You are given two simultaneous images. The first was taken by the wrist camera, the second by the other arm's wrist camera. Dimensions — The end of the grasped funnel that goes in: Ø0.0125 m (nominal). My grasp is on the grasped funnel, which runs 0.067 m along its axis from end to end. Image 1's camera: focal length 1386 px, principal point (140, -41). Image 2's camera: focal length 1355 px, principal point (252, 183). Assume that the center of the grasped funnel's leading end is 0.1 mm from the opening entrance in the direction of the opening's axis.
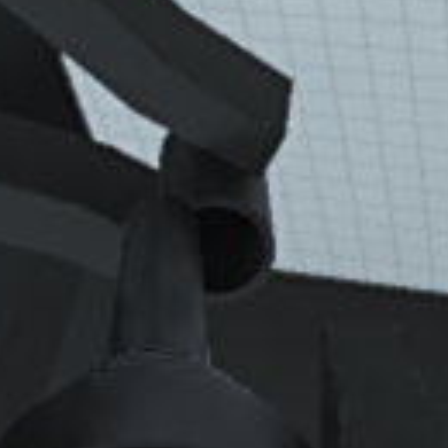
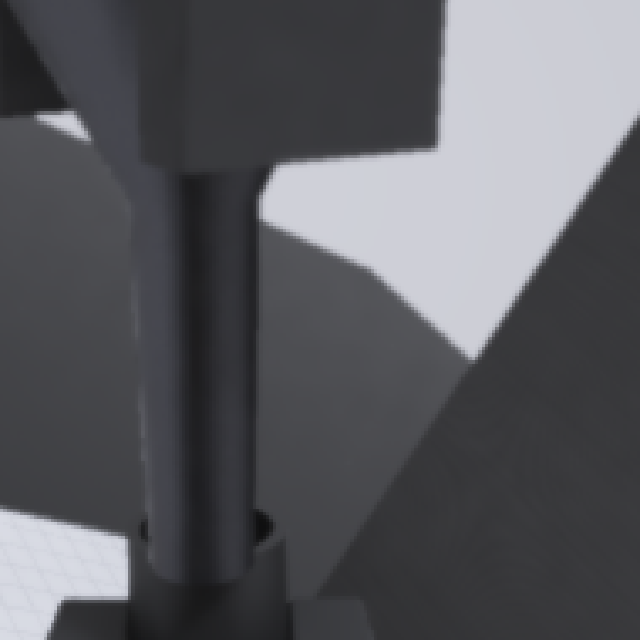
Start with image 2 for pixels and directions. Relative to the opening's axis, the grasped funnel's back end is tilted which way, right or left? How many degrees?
0°
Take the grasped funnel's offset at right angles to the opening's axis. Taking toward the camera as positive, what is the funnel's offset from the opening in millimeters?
8.4 mm
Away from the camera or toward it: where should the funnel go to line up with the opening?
Away from it
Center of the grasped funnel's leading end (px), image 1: (161, 226)
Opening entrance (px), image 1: (216, 251)
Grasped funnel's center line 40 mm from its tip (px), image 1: (157, 412)
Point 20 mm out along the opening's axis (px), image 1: (220, 335)
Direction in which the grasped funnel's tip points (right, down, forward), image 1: [0.03, -0.33, 0.94]
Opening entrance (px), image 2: (207, 527)
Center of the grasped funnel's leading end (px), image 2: (202, 561)
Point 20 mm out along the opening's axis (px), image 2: (202, 339)
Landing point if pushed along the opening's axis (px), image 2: (202, 563)
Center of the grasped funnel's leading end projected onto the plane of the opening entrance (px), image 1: (161, 225)
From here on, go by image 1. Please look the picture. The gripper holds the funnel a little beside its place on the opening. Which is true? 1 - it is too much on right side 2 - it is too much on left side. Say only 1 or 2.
2
